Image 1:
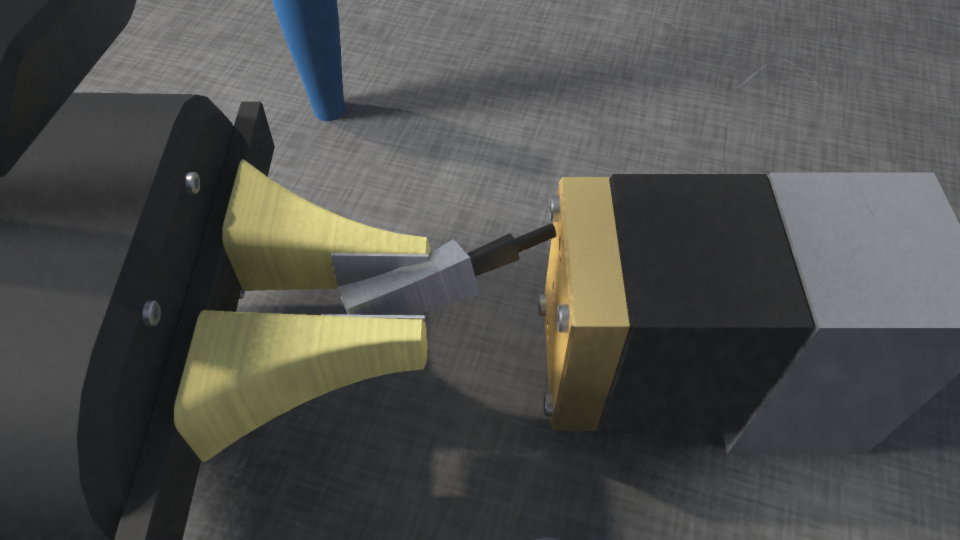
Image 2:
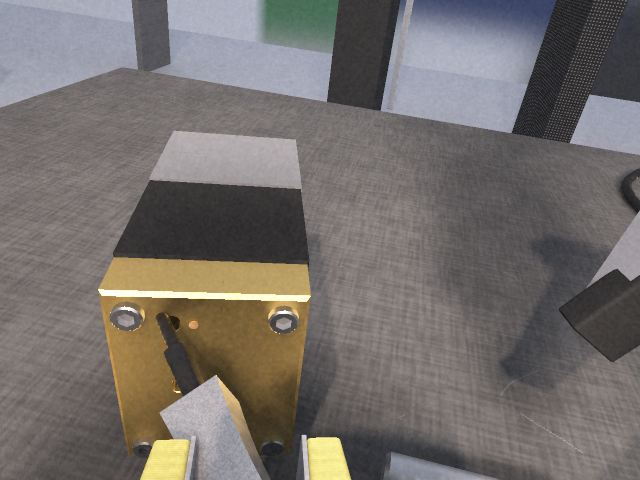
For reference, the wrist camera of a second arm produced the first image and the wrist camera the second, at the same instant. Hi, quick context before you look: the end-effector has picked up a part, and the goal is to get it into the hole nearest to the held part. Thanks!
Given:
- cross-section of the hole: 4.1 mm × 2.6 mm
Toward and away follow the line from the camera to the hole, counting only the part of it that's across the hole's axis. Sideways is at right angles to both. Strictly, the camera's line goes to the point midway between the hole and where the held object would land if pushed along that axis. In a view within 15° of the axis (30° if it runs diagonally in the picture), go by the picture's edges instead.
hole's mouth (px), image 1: (559, 242)
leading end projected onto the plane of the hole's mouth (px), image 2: (164, 313)

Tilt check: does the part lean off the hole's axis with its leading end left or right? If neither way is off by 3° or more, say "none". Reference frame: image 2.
left
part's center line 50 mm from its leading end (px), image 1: (361, 311)
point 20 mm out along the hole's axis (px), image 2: (153, 401)
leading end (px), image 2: (162, 318)
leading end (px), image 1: (553, 230)
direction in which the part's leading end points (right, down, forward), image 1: [0.90, -0.38, 0.23]

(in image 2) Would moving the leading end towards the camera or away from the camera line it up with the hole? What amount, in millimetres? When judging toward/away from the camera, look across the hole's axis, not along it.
away, 2.4 mm
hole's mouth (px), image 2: (173, 323)

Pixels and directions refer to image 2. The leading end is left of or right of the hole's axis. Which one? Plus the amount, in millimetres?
left, 2.3 mm

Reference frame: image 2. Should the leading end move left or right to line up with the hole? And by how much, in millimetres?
right, 2.3 mm
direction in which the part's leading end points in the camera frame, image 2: [-0.51, -0.53, 0.67]
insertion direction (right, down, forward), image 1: [1.00, 0.00, 0.00]
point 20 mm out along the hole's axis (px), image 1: (478, 242)
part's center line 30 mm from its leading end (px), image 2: (215, 437)

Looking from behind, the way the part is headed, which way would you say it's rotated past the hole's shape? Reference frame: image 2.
Counterclockwise.

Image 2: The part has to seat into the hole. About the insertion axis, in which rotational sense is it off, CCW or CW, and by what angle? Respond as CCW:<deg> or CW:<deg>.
CCW:24

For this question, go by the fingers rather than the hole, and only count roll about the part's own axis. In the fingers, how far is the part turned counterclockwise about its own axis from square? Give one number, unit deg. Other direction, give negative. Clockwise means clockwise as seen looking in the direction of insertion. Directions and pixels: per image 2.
23
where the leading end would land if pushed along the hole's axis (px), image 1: (560, 230)

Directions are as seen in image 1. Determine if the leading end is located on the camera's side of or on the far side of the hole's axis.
camera's side

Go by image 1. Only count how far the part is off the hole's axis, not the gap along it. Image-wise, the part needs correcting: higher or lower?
Lower

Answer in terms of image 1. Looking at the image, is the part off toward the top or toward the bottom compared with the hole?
It's off toward the top of the image.
